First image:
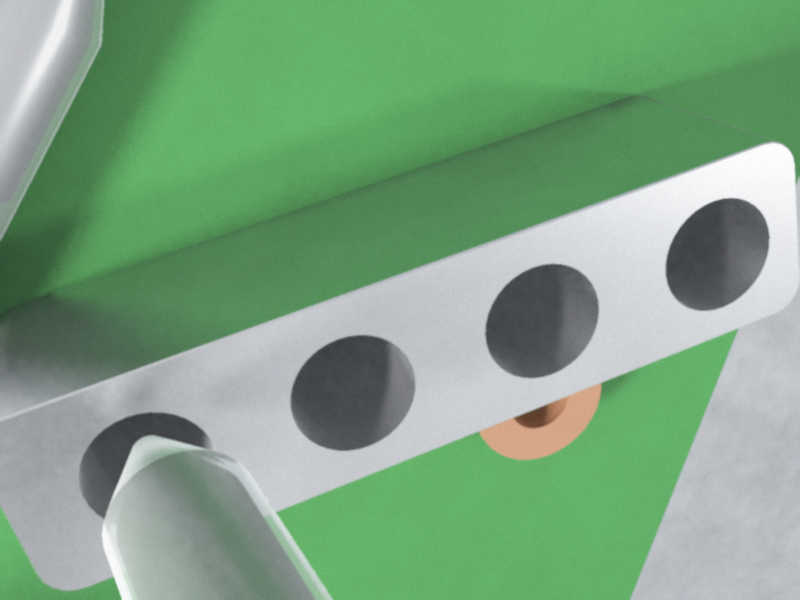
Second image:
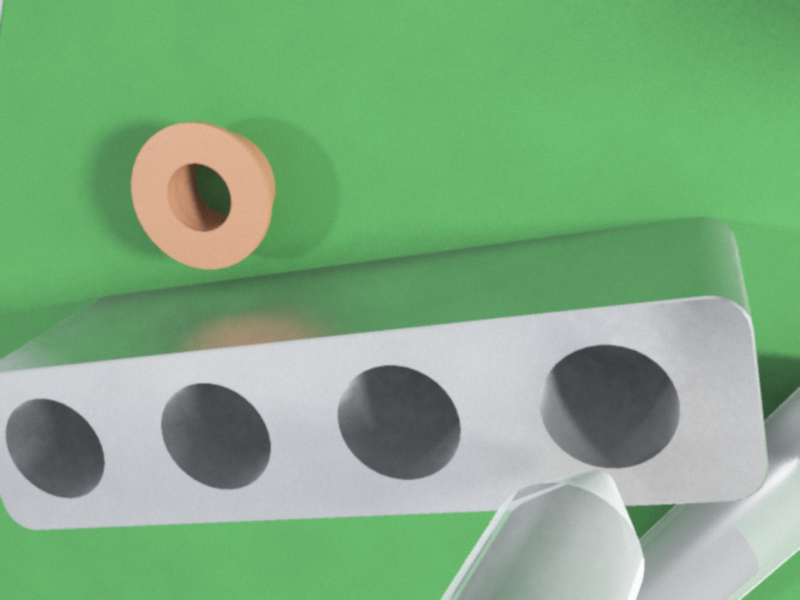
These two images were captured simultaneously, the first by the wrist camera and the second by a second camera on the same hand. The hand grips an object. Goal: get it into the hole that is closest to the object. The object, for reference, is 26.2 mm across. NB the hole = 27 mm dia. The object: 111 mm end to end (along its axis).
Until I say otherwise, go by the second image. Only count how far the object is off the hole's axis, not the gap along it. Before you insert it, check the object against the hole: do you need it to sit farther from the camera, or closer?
Closer
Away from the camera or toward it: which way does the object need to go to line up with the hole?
toward
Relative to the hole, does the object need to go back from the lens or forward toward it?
Forward toward the lens, 11 mm.
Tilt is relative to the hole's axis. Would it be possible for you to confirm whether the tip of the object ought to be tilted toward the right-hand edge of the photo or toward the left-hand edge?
It ought to be tilted toward the left-hand edge.
